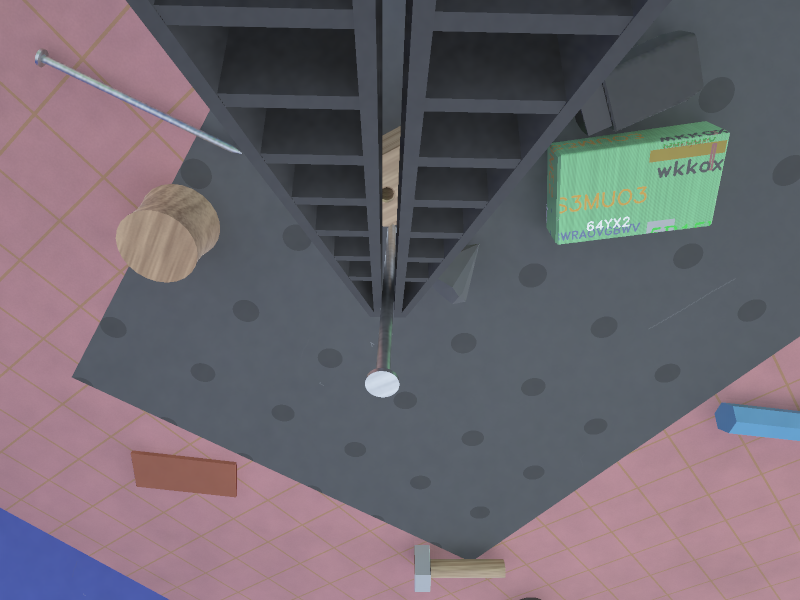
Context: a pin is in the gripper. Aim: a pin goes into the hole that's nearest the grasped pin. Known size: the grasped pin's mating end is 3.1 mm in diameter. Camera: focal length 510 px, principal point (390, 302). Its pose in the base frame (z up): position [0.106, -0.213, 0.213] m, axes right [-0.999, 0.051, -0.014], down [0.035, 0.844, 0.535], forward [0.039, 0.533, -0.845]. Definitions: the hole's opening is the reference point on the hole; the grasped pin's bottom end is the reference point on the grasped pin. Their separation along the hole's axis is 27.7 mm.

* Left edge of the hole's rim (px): (380, 194)
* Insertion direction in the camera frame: [0.01, -0.53, 0.84]
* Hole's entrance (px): (386, 194)
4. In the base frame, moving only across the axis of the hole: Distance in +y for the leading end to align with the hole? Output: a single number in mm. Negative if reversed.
-0.1
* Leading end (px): (392, 224)
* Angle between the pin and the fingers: 54°
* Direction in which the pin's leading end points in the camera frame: [0.03, -0.53, 0.85]
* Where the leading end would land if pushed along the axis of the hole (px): (393, 194)
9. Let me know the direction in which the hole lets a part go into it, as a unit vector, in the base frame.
[0.00, 0.00, -1.00]
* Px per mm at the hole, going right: 2.7
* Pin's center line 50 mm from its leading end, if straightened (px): (390, 306)
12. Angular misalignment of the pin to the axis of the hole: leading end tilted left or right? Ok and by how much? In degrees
Right, 1°
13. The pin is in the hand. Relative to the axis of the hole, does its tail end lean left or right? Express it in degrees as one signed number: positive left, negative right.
1
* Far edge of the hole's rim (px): (386, 200)
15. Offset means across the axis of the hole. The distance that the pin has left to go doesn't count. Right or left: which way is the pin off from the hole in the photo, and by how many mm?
Right, 2.4 mm
